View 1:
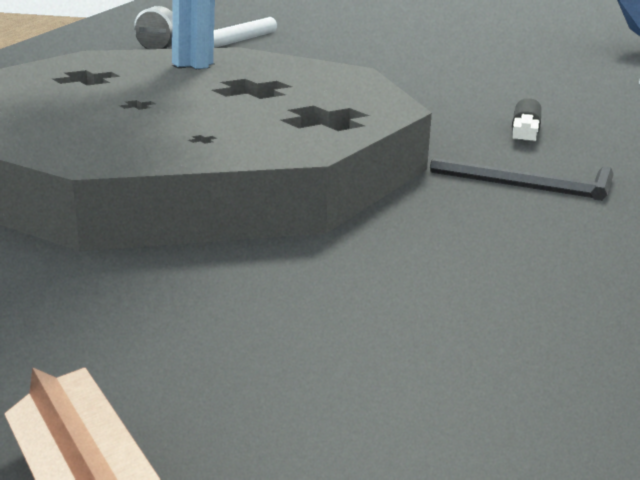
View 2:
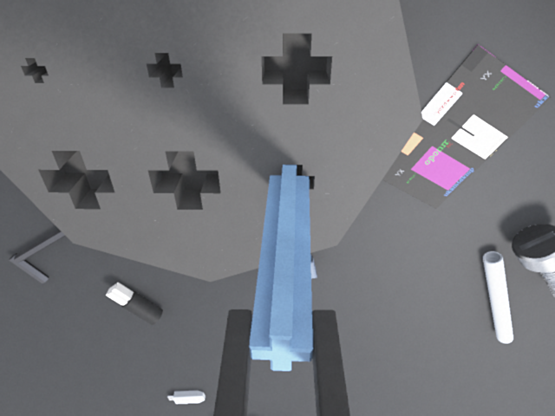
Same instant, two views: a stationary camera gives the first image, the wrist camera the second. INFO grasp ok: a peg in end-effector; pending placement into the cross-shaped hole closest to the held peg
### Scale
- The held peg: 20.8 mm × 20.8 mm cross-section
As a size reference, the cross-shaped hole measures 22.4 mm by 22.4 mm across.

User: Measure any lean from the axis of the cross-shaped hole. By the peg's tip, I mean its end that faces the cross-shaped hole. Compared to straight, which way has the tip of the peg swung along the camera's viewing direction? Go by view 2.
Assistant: Toward the camera

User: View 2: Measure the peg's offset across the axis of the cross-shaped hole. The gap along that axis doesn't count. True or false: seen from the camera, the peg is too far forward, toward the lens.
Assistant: True

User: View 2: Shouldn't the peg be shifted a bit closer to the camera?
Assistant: No

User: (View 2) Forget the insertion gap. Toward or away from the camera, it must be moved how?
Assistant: Away from the camera

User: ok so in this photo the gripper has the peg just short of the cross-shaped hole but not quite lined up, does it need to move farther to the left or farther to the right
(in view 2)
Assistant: farther to the right

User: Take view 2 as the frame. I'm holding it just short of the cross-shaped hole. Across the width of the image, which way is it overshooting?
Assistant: To the left.

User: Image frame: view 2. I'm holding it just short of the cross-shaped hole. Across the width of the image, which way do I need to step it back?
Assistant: To the right.

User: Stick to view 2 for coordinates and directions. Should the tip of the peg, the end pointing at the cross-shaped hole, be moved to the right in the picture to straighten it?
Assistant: No

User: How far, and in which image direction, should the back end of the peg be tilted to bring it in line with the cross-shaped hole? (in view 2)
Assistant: 2° to the right
